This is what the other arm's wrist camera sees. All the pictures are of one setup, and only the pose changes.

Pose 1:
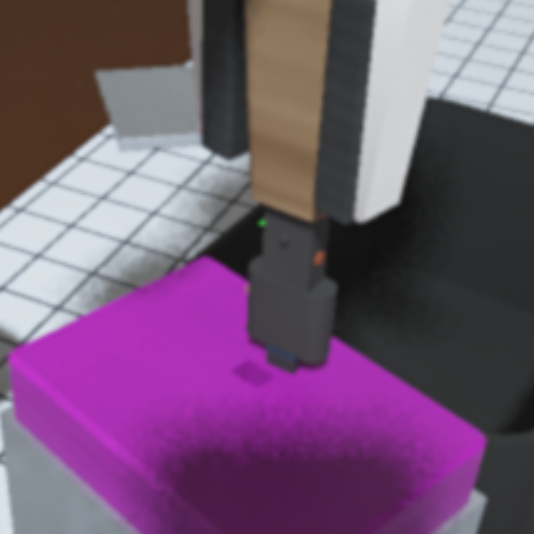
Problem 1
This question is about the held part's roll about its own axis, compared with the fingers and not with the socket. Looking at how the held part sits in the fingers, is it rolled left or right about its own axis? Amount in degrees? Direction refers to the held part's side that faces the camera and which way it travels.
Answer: 11° right
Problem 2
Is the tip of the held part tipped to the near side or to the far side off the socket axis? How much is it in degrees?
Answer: 1° to the far side
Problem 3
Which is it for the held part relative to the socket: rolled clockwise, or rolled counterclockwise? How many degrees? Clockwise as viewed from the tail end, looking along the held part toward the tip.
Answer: 11° counterclockwise
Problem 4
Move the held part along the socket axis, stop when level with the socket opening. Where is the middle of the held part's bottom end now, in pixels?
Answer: (285, 364)
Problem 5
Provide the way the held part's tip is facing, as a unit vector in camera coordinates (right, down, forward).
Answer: [-0.01, 0.78, 0.62]

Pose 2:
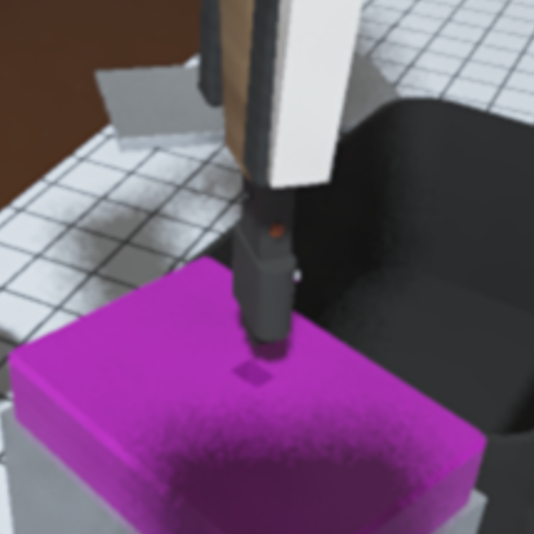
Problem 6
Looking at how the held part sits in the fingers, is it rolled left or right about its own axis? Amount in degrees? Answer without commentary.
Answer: 3° right
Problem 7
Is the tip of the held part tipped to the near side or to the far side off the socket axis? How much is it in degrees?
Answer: 2° to the far side
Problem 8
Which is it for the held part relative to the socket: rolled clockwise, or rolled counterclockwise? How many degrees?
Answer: 25° clockwise
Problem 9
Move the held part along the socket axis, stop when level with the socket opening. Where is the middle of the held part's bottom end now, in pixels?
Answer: (254, 378)
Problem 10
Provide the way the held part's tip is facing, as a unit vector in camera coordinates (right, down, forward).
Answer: [-0.01, 0.76, 0.65]

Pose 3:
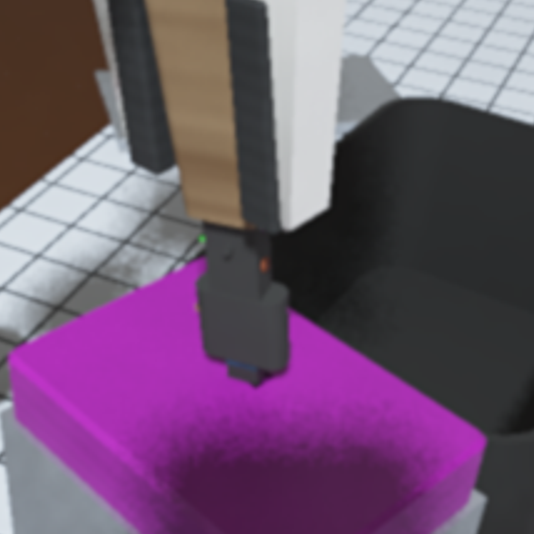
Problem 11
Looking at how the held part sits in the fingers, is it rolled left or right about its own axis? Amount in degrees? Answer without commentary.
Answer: 21° right
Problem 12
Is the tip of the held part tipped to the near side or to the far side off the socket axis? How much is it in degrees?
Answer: 1° to the far side
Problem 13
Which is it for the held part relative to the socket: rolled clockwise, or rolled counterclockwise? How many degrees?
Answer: 21° counterclockwise
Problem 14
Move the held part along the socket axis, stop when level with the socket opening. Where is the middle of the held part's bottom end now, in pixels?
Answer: (247, 376)
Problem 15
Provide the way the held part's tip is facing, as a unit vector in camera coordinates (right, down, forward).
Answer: [0.09, 0.78, 0.62]

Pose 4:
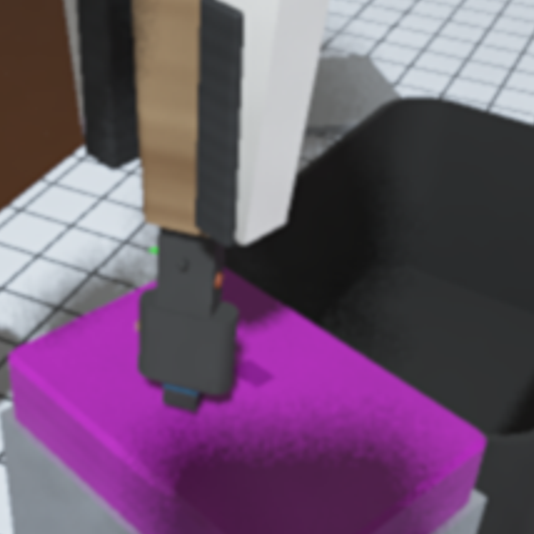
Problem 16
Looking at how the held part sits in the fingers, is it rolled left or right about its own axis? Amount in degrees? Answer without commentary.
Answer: 28° right
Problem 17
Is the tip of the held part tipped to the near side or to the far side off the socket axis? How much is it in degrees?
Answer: 4° to the near side
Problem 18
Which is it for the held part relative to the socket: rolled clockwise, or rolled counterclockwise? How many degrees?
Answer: 28° counterclockwise
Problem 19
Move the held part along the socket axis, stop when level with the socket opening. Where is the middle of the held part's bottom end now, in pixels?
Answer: (183, 412)
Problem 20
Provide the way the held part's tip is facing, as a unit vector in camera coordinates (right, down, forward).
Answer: [-0.05, 0.83, 0.56]

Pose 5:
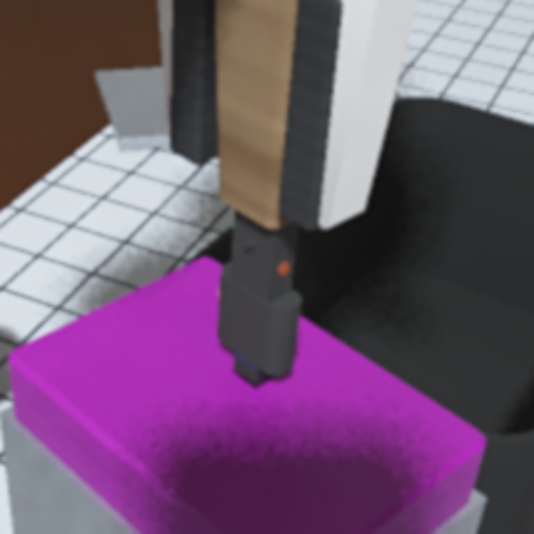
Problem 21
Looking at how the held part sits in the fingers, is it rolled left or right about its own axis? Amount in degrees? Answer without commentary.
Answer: 0°
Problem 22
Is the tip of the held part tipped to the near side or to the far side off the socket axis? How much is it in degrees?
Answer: 0°
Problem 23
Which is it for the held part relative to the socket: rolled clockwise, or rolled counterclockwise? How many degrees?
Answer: 0°
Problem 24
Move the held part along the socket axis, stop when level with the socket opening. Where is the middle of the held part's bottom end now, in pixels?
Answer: (252, 373)
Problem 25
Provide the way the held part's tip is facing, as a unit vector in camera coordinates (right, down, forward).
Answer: [-0.03, 0.79, 0.61]
